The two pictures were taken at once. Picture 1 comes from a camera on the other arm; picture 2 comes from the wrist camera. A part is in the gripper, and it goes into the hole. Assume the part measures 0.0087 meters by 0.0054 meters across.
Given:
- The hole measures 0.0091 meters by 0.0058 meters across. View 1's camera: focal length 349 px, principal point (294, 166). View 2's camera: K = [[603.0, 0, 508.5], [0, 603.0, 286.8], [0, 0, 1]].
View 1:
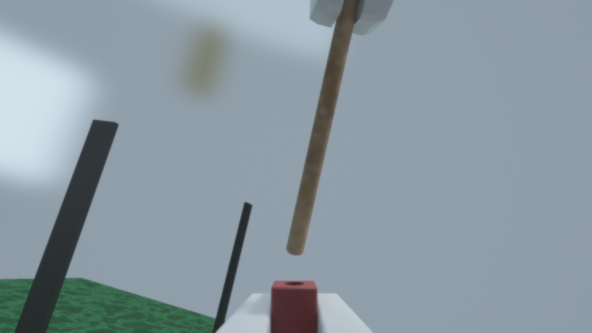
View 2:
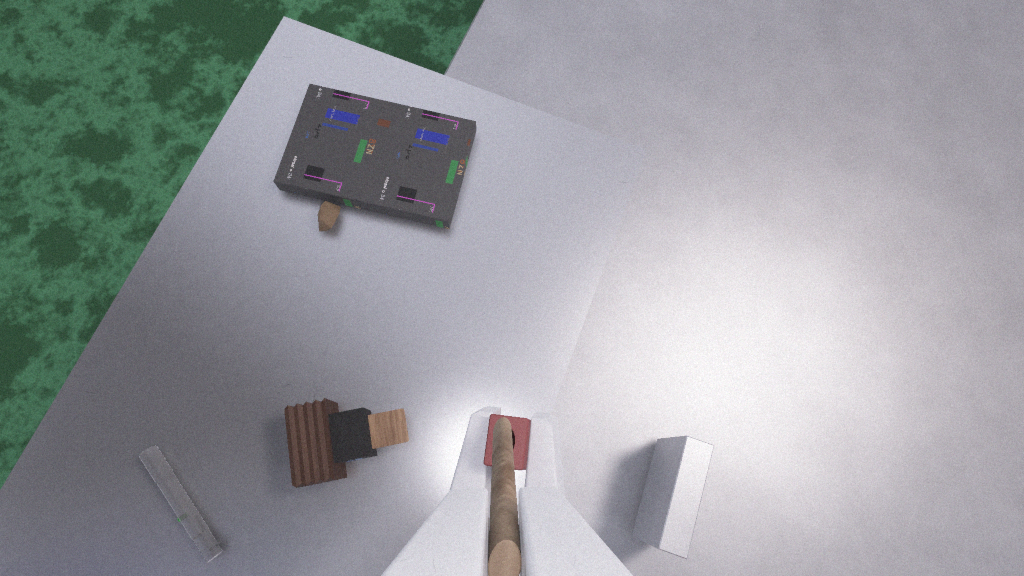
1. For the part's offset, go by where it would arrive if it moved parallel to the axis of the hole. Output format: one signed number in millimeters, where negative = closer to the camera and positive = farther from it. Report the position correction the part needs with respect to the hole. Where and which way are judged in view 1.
-2.8
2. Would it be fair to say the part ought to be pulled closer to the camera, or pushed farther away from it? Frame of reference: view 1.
pulled
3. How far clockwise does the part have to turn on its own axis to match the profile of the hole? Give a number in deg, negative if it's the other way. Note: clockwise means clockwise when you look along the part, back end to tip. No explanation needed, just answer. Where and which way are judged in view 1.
-2
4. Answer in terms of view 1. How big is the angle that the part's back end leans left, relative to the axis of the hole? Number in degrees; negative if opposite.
-12
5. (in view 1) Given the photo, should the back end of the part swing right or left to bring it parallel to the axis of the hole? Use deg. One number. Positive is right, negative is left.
-12
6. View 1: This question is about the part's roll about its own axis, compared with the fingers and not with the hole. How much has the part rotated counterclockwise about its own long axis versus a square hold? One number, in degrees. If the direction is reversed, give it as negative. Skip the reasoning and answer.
-9
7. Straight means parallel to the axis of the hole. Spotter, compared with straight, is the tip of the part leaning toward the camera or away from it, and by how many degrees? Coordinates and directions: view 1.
Away from the camera, 16°
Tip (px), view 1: (294, 251)
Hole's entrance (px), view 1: (294, 283)
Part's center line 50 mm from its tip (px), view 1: (330, 89)
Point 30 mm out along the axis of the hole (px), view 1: (294, 182)
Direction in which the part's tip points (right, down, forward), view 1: [-0.21, 0.97, 0.07]
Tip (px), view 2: (502, 431)
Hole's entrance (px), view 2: (505, 441)
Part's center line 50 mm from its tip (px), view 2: (503, 493)
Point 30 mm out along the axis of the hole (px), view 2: (486, 439)
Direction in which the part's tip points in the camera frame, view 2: [-0.02, -0.03, 1.00]
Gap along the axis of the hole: 9.2 mm
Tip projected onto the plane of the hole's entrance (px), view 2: (507, 432)
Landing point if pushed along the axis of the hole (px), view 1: (294, 282)
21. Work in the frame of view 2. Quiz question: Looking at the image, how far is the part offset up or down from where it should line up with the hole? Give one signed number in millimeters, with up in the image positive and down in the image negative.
+2.8 mm
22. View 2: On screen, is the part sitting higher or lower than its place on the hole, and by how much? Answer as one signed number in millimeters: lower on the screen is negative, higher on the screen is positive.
+2.8 mm
